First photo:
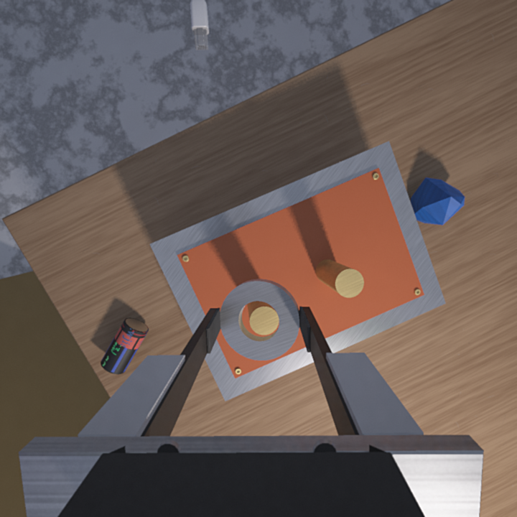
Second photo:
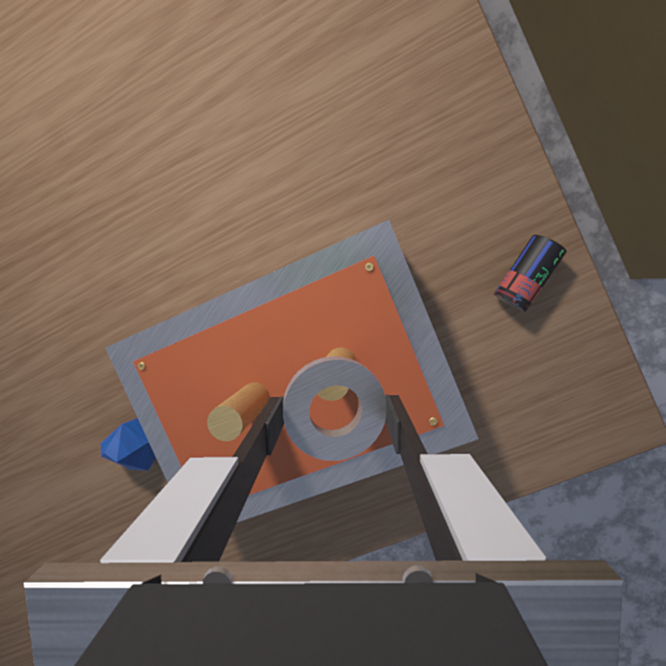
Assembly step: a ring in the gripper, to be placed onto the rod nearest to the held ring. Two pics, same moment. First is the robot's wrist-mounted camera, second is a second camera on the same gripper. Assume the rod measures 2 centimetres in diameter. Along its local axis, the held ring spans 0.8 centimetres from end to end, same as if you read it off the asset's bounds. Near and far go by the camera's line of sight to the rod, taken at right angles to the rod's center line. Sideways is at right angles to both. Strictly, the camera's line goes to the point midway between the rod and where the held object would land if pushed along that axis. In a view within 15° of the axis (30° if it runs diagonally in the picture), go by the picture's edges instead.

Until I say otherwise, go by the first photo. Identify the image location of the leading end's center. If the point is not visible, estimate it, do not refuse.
(261, 317)
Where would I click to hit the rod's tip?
(264, 320)
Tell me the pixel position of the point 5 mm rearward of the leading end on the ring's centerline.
(259, 319)
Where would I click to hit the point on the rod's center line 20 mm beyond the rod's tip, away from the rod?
(267, 331)
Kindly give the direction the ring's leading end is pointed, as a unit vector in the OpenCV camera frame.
[0.19, -0.09, 0.98]
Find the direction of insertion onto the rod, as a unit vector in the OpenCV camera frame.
[-0.07, -0.12, 0.99]
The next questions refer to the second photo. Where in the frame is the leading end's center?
(333, 405)
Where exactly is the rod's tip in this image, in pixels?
(330, 382)
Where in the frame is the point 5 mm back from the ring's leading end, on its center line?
(334, 408)
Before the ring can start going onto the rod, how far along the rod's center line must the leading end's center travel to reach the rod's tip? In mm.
16.1 mm
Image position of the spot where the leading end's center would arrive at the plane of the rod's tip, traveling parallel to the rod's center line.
(337, 396)
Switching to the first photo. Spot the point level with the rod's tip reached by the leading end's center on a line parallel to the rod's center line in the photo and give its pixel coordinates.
(259, 310)
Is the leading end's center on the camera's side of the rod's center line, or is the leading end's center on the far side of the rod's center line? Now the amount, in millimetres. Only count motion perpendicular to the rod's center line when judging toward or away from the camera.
camera's side, 8.2 mm
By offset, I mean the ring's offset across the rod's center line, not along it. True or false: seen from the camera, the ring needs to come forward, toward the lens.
False
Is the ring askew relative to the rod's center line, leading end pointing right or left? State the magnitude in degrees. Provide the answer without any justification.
right, 14 deg
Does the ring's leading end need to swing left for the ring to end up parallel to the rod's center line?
yes
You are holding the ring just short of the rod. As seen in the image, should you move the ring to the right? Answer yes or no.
Yes
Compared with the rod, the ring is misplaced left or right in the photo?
Left
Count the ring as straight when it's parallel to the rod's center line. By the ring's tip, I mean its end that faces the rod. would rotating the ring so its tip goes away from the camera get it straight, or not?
no
